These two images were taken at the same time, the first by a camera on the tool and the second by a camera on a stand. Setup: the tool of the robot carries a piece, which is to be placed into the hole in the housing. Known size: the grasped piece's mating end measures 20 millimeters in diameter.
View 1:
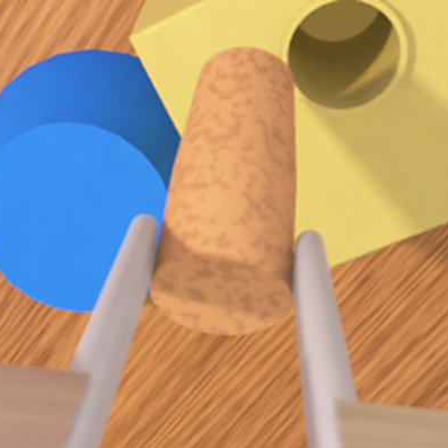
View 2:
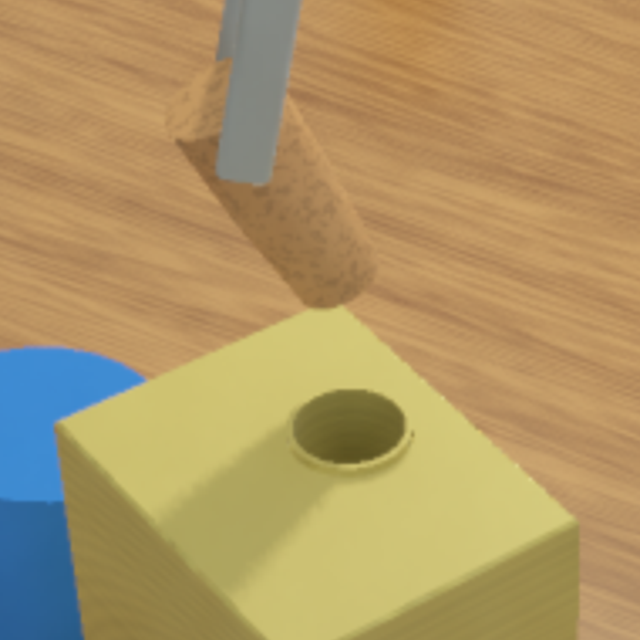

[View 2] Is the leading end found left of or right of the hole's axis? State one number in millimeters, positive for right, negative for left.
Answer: -0.2
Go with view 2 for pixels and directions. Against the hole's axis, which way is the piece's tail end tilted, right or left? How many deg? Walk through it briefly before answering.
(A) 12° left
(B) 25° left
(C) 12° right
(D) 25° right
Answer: Leading end at [340, 277]
30 mm back along its center line: [259, 158]
If it were straight, that would be at [332, 142]
The difference has a component of 73.8 px left
At about 5.73 px/mm, that's 73.8 / 5.73 = 12.9 mm
Its tail end leans asin(12.9 / 30) = 25° that way, so its leading end points right
Answer: B
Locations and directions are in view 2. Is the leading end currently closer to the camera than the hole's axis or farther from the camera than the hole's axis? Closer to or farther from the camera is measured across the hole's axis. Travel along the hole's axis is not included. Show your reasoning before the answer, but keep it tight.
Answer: View 2: leading end at [340, 277], hole at [349, 426]
View 1: leading end at [246, 83], hole at [343, 55]
Let g be the gap along the axis, d the offset away from view 2's camera, and s the offset to the right in view 2
s ≈ -0.2 mm
In view 2 it looks 26.9 mm out along the axis: 0.75 g + 0.66 d = 26.9
In view 1 it looks -16.7 mm across the axis (right is positive): -0.96 d + 0.29 s = -16.7
Solving: g = 20.6 mm, d = 17.3 mm
Answer: farther
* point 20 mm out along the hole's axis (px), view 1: [348, 91]
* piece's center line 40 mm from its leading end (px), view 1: [223, 270]
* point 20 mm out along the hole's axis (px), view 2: [344, 341]
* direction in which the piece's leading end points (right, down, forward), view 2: [0.40, 0.63, 0.67]
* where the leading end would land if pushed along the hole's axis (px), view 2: [344, 364]
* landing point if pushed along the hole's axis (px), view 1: [250, 47]
